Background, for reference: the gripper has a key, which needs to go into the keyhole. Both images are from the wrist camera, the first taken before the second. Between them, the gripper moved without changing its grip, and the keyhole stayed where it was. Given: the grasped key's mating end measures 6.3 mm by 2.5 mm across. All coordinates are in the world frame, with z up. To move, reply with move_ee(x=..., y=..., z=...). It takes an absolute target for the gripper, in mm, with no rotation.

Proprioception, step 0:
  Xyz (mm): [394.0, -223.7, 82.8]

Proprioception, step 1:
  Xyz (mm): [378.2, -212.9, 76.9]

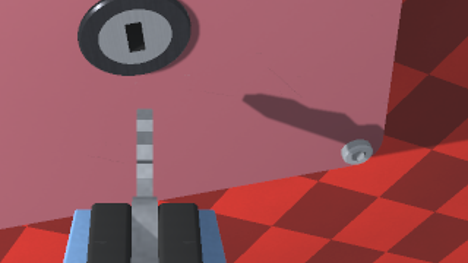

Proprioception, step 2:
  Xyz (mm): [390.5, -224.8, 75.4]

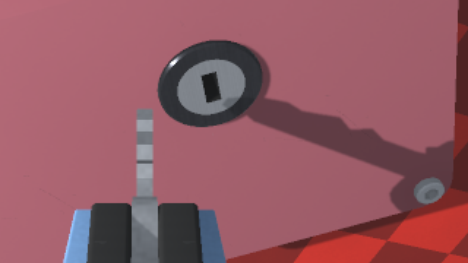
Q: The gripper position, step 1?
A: [378.2, -212.9, 76.9]

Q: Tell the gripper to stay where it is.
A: move_ee(x=390.5, y=-224.8, z=75.4)
